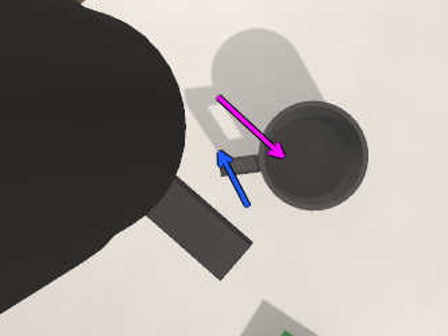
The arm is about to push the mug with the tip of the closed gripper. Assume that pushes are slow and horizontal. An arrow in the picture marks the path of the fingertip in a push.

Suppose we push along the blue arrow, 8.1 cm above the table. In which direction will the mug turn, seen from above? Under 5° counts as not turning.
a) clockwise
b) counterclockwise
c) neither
a

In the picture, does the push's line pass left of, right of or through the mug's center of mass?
Left of it

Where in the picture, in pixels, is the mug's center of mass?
(301, 158)

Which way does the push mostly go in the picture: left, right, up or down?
up

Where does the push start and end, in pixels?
From (247, 205) to (220, 153)
